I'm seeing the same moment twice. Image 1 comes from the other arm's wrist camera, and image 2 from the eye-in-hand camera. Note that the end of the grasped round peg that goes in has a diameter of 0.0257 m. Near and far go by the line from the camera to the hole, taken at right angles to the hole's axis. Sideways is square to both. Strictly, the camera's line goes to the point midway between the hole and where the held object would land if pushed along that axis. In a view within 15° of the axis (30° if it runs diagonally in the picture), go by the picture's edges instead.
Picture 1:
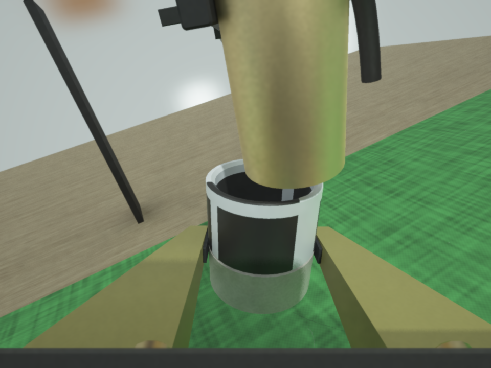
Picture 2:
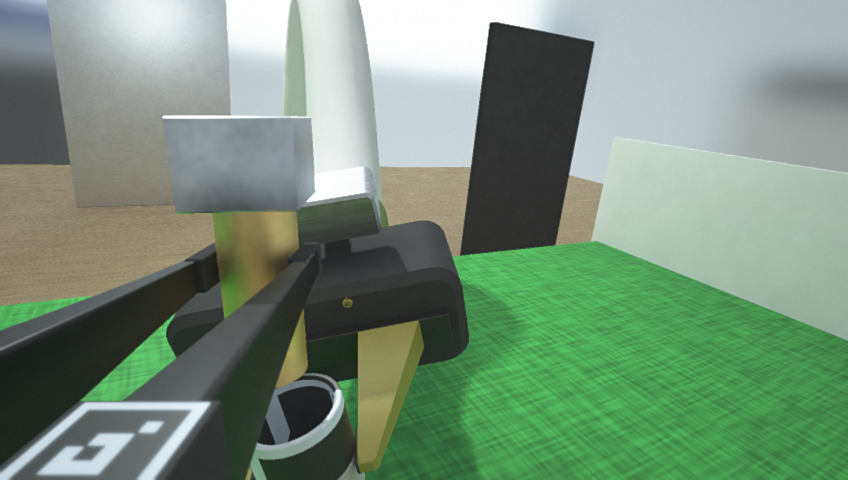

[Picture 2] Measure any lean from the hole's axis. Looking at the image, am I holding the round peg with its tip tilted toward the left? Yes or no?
Yes

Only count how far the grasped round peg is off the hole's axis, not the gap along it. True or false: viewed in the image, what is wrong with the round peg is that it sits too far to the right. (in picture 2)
False

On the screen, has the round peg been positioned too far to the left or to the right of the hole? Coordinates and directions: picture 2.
It has been positioned too far to the left.

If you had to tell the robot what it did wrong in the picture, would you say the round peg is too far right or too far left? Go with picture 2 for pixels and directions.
I'd say it's too far left.

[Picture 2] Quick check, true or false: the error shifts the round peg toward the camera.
False

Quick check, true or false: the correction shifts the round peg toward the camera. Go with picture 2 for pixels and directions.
True

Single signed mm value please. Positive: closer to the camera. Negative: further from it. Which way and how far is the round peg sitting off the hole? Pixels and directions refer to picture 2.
-12.6

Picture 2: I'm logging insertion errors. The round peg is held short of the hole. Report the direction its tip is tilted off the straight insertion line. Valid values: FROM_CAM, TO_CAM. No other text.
TO_CAM

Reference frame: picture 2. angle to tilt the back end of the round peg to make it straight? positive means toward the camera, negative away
+2°
